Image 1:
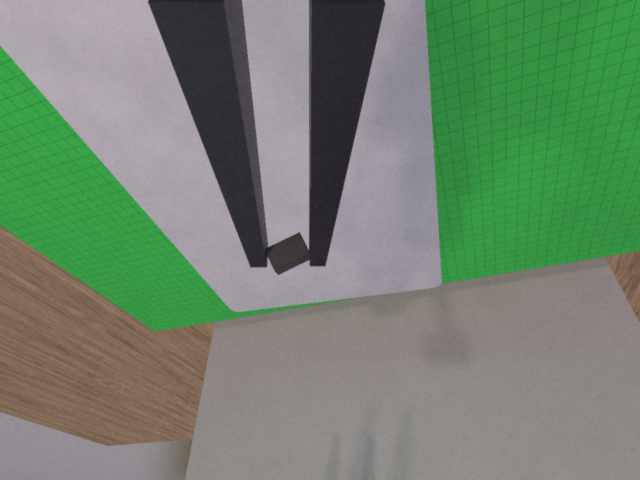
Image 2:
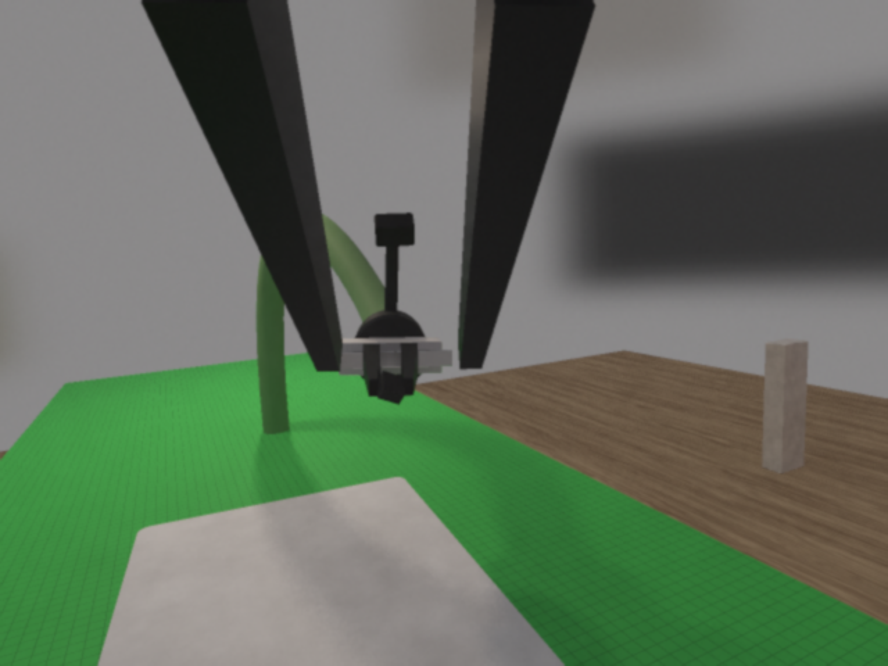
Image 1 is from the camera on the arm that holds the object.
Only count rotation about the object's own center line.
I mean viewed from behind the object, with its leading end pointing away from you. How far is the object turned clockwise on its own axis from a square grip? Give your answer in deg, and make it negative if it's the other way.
-25.2
